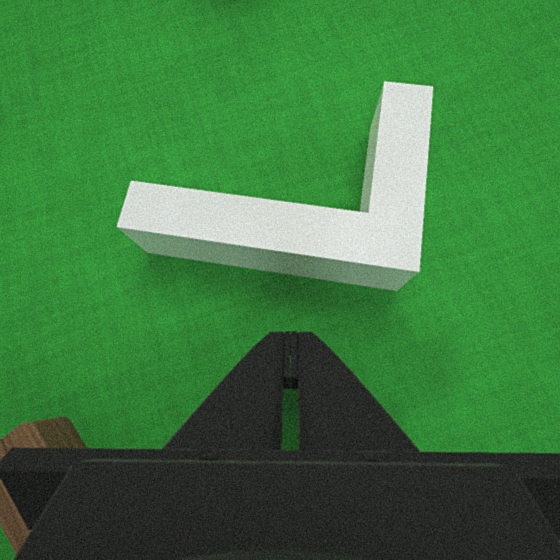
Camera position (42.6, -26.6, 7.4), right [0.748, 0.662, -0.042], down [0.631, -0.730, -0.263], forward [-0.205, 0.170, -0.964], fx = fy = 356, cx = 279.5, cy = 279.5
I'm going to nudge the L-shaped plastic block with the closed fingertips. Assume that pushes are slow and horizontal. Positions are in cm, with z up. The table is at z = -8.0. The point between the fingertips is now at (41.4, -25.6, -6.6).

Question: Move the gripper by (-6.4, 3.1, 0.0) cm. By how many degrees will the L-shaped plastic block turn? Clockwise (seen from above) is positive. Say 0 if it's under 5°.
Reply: 29
